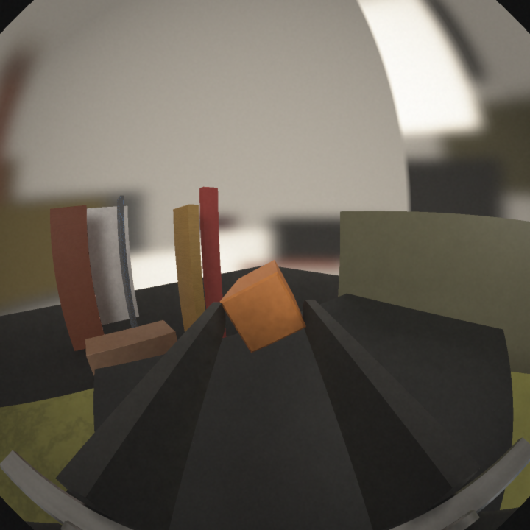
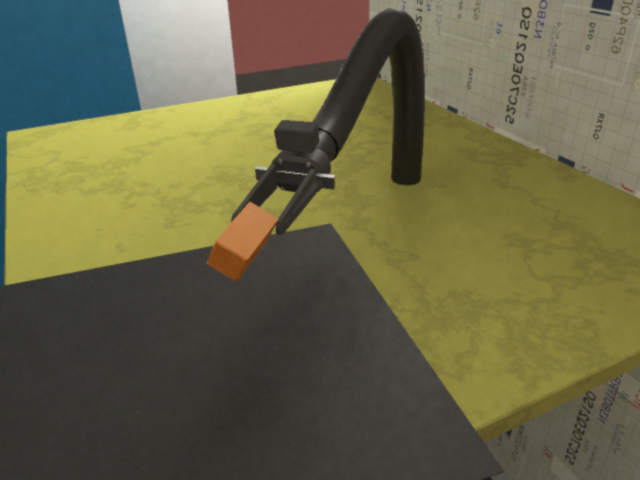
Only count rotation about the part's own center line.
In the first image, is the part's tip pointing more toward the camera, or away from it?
Away
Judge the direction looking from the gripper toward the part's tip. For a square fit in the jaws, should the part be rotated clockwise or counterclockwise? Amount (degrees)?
Clockwise, 27 degrees
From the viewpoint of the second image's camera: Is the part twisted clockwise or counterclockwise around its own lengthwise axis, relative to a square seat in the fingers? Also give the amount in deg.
Clockwise, 27 degrees
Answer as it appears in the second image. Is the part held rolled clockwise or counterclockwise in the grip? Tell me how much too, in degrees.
Clockwise, 27 degrees
